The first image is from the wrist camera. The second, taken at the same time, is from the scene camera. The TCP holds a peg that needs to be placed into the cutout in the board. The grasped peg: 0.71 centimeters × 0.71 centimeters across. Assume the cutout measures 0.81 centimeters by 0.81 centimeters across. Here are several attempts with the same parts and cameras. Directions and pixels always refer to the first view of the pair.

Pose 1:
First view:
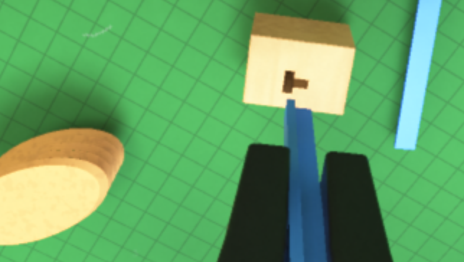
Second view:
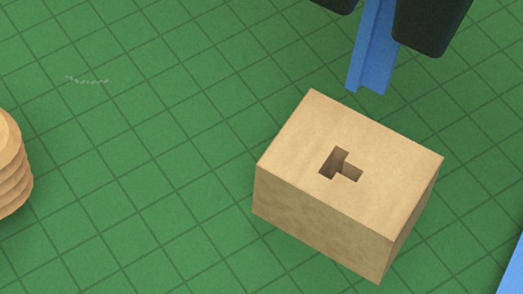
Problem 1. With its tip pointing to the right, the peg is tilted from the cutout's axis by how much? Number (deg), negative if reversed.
-1

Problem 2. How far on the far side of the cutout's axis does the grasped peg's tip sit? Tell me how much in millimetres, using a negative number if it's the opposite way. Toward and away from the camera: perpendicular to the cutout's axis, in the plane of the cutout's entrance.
-4.2

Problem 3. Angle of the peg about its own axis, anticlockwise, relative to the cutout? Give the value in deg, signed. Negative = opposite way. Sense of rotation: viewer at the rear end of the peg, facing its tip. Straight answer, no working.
+1
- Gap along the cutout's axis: 26.8 mm

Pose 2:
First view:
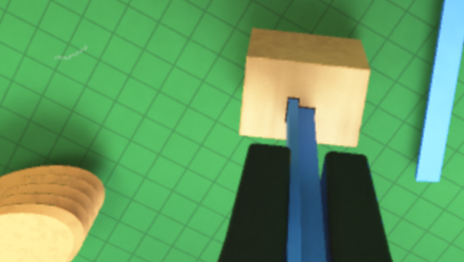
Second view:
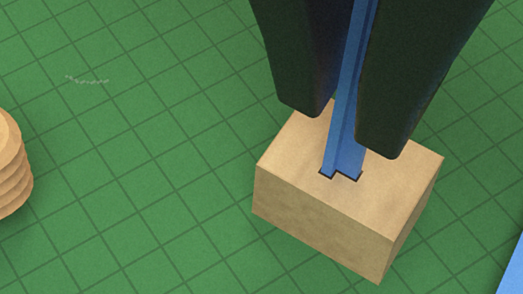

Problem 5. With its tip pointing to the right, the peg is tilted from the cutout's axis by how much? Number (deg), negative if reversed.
0

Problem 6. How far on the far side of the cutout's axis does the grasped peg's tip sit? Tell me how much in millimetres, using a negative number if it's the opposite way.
0.0

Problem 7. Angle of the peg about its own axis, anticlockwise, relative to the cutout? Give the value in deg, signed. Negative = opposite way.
0
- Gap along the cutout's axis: 0.1 mm

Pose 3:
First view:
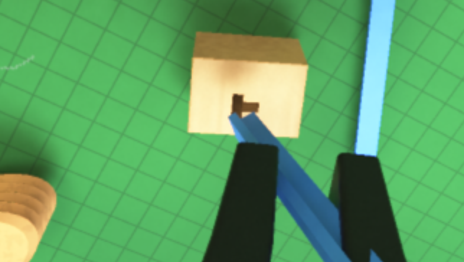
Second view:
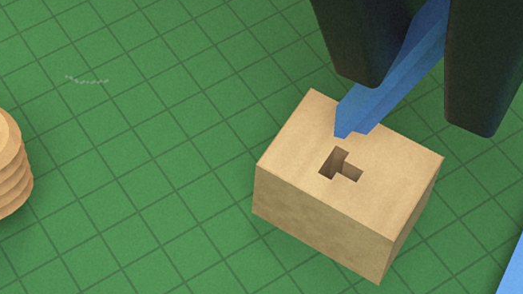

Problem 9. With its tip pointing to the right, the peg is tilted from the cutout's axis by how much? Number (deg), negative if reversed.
-17

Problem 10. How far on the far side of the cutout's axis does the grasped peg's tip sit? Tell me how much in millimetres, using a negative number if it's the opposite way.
-2.4

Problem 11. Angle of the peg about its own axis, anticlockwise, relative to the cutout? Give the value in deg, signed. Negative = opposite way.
+25
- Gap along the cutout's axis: 13.0 mm

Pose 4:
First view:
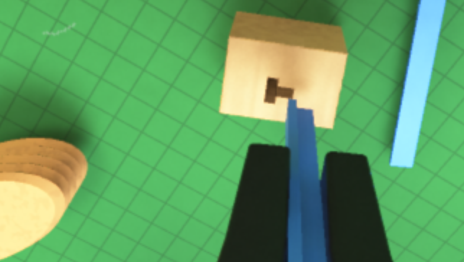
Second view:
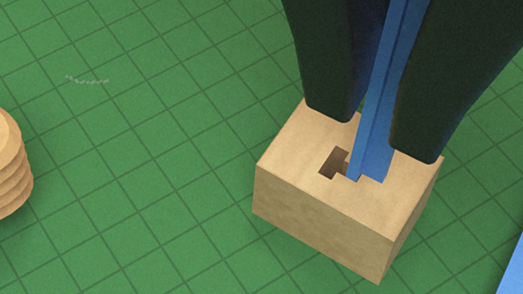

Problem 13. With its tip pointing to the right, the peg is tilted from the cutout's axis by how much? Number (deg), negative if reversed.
0

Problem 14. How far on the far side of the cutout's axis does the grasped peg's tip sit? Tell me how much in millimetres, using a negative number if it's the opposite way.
+2.6

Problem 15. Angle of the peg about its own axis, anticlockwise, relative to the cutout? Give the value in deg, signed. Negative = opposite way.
+2
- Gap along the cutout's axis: 6.7 mm
